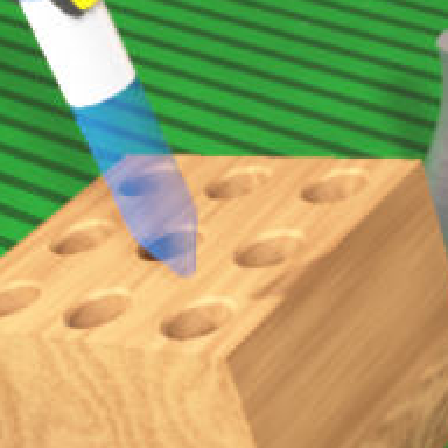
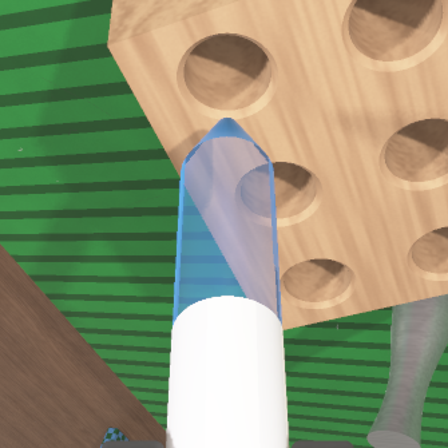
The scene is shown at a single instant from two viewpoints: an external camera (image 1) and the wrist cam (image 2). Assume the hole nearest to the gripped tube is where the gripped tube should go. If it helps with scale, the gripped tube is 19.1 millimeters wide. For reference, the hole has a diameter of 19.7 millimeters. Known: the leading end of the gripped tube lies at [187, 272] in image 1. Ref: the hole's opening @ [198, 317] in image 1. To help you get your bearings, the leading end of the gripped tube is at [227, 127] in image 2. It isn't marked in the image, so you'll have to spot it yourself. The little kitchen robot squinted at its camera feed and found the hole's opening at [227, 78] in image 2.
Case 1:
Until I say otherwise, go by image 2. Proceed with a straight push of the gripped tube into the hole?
Not yet. Swing the gripped tube's rear end 6° to the far side, pivoting on its tip. Shift the gripped tube 1.6 mm to the near side. Then push it straight in.
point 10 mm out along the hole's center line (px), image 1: [187, 287]
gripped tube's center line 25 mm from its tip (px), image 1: [153, 198]
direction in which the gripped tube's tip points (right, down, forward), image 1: [0.39, 0.81, 0.44]
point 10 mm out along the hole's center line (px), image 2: [227, 108]
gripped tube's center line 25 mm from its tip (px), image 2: [227, 201]
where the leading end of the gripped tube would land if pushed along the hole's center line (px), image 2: [227, 84]
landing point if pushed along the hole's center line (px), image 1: [202, 315]
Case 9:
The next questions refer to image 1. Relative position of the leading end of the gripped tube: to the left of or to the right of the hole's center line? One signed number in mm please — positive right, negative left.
1.4
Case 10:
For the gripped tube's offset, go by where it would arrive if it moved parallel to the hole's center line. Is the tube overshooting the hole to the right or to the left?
right
